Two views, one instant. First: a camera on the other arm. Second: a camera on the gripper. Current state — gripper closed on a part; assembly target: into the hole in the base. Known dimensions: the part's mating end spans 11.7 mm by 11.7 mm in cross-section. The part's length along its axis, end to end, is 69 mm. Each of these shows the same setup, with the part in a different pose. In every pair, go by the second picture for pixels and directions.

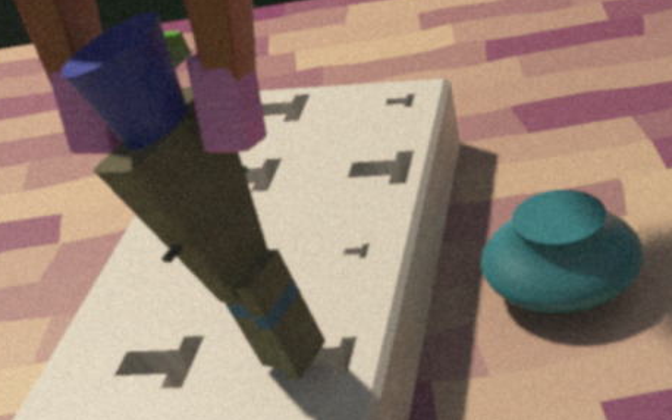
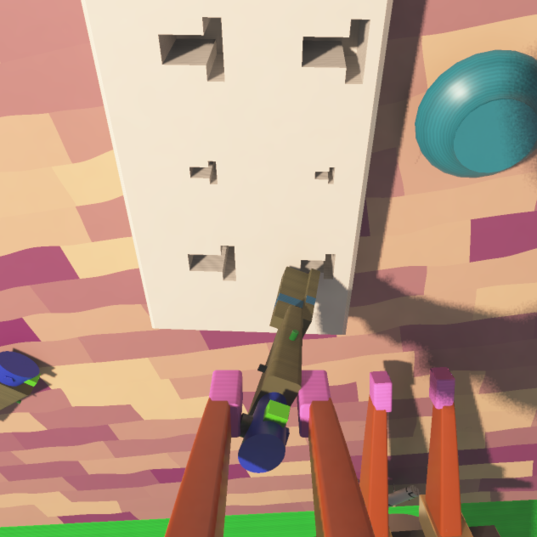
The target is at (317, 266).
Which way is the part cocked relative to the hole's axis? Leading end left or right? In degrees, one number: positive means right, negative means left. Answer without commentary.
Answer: 8
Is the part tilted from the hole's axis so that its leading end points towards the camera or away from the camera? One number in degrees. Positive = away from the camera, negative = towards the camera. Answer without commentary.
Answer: 1
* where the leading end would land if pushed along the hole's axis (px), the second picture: (299, 272)

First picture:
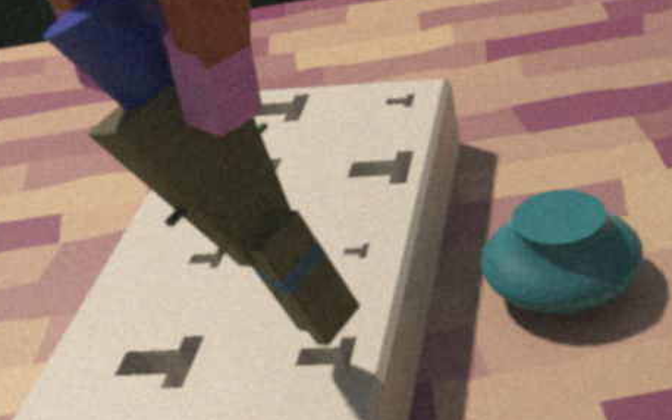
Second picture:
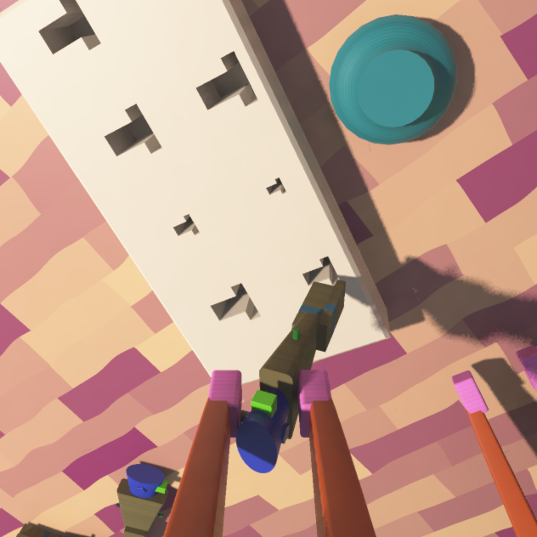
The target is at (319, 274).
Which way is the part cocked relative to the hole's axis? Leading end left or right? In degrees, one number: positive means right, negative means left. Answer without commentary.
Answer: 15
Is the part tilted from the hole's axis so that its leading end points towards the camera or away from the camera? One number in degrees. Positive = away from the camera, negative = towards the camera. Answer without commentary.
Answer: -7
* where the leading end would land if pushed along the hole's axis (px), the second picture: (329, 276)

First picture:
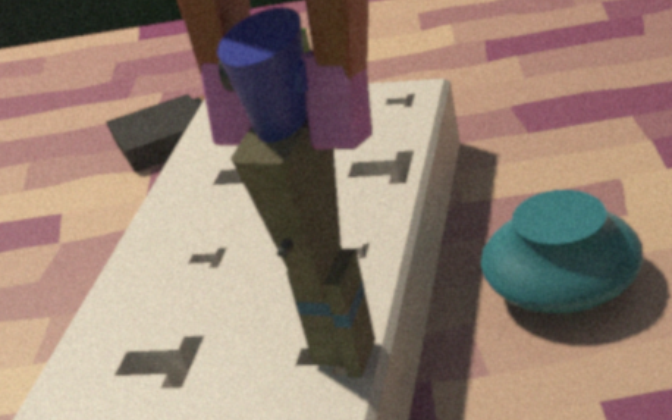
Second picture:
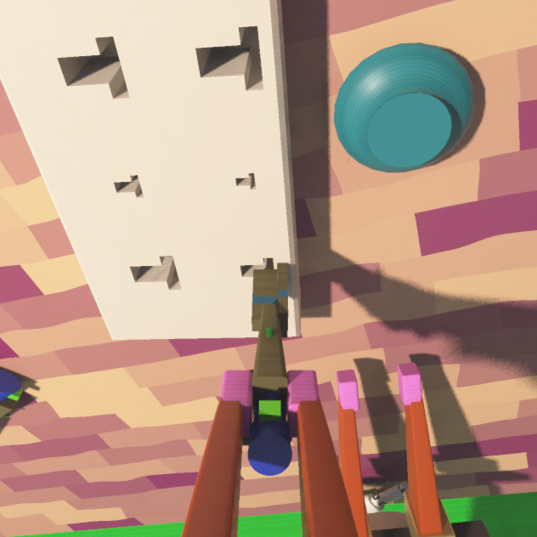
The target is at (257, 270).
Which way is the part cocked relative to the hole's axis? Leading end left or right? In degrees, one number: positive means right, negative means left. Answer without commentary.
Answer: -3
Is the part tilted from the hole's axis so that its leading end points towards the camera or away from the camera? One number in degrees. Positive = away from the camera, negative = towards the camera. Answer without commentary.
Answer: 0
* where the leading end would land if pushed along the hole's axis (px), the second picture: (269, 273)

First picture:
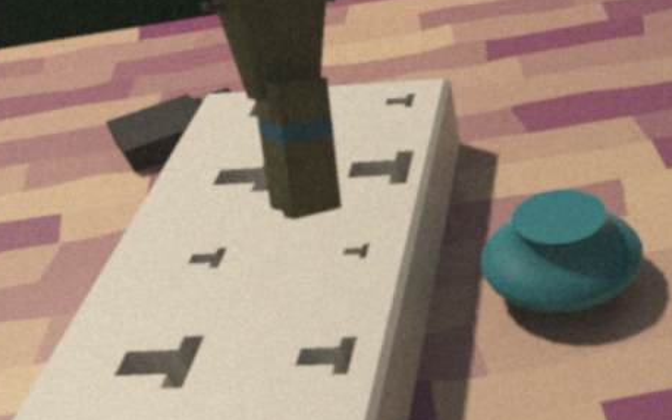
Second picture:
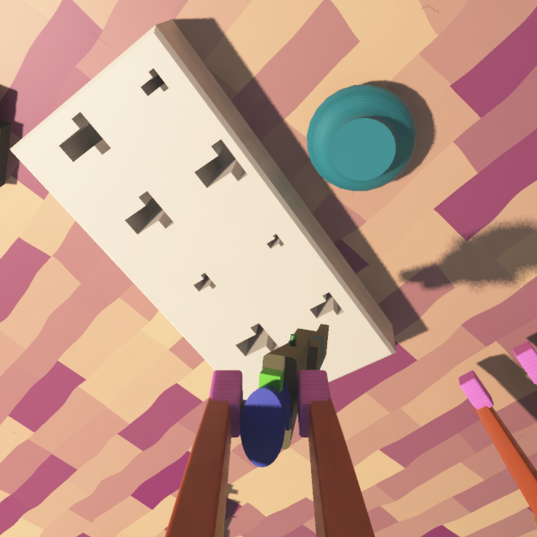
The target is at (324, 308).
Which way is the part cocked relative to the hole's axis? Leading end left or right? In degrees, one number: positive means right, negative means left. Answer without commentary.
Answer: 9
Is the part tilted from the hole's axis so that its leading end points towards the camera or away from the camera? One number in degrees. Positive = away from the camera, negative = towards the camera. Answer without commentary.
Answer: 18
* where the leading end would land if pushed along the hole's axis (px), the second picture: (314, 292)

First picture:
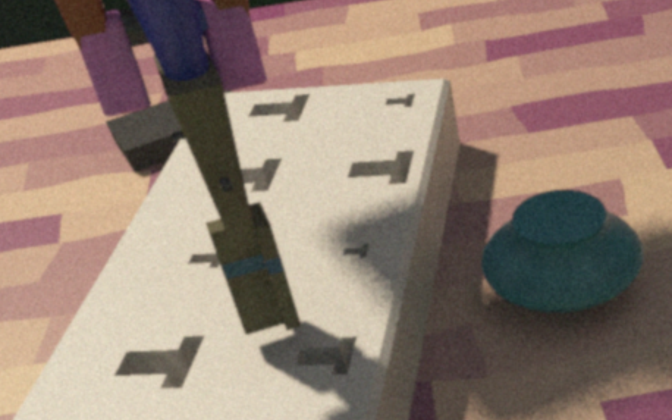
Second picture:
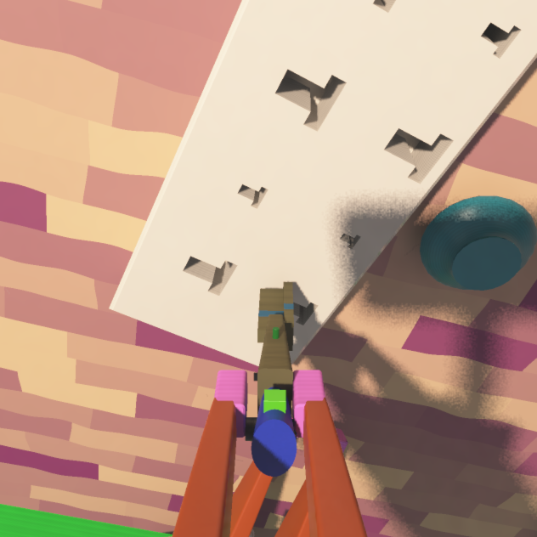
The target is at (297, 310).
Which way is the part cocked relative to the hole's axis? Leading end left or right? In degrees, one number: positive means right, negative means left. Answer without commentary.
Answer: -2
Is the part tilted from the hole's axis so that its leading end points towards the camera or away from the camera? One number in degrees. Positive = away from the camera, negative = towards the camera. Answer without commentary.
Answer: 6
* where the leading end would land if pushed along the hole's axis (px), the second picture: (276, 286)
